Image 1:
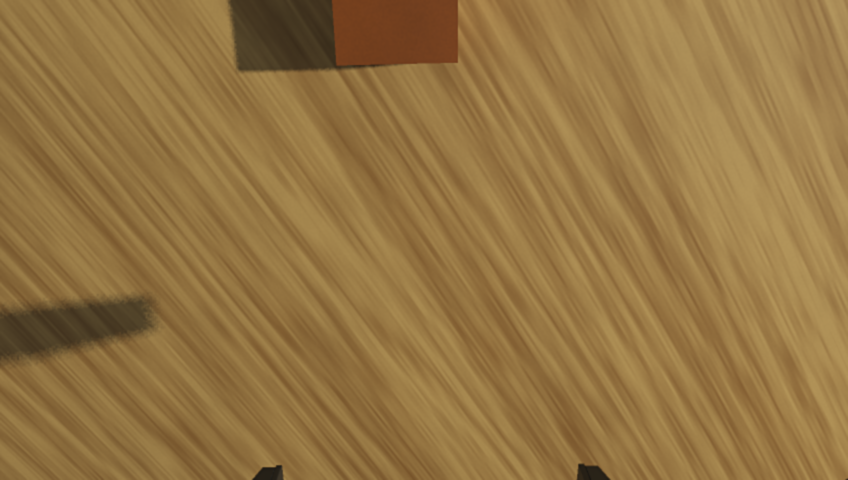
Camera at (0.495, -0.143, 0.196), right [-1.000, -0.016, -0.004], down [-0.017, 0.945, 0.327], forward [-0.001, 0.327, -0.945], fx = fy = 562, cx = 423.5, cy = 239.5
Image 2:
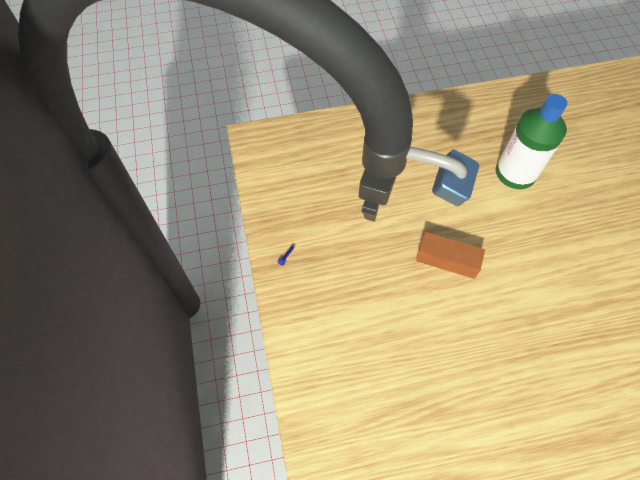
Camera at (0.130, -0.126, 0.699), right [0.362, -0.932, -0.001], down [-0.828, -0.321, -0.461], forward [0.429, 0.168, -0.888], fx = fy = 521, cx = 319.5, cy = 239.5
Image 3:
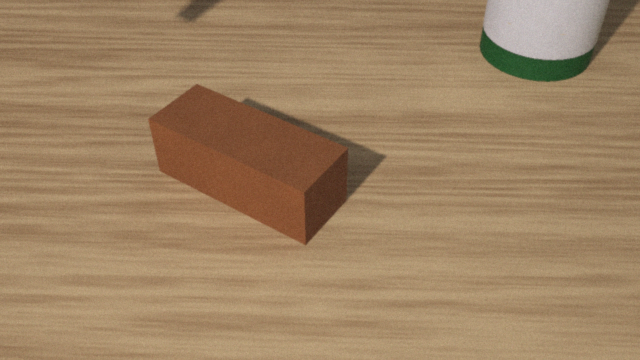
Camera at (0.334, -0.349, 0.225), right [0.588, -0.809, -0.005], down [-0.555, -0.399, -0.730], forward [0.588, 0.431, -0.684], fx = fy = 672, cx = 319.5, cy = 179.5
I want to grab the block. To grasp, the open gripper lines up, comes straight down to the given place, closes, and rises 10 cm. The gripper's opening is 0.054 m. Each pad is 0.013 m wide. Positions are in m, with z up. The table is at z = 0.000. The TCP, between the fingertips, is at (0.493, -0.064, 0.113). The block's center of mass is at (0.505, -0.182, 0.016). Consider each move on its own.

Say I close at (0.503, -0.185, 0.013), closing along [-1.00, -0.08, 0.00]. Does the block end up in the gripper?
Yes.

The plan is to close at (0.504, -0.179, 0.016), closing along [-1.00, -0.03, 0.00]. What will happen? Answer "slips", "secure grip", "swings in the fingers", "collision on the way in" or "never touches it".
secure grip

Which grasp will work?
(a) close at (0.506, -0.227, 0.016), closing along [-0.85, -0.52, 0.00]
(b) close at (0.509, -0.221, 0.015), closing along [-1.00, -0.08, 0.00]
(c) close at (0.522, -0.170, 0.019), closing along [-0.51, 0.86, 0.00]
(b)

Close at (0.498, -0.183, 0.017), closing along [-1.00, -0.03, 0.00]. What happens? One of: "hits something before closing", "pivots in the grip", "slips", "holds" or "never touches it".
holds

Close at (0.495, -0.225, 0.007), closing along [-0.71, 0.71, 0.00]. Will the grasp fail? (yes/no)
yes

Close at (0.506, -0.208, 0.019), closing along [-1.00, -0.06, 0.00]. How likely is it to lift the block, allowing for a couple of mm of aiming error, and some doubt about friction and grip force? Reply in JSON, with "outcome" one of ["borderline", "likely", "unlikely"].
{"outcome": "likely"}

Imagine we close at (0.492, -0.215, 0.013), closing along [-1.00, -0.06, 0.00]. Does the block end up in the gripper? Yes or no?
No

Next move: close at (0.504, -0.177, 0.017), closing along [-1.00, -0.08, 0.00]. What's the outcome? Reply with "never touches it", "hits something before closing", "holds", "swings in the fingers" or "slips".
holds
